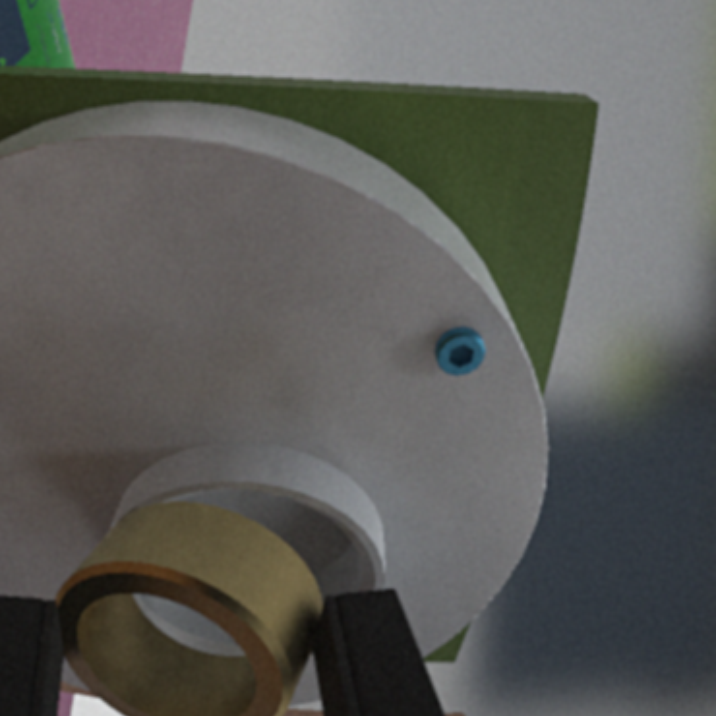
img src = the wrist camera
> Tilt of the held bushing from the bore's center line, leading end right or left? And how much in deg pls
Right, 14°
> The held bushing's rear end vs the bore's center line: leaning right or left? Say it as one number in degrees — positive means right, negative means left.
-14
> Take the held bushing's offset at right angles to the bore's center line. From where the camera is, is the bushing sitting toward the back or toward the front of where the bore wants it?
front
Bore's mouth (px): [240, 585]
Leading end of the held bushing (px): [207, 595]
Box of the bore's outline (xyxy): [123, 499, 362, 654]
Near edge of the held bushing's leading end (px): [223, 508]
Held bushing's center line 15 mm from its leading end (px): [164, 663]
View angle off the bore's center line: 48°
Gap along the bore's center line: 6 mm
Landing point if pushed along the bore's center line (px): [213, 567]
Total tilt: 14°
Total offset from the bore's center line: 6 mm
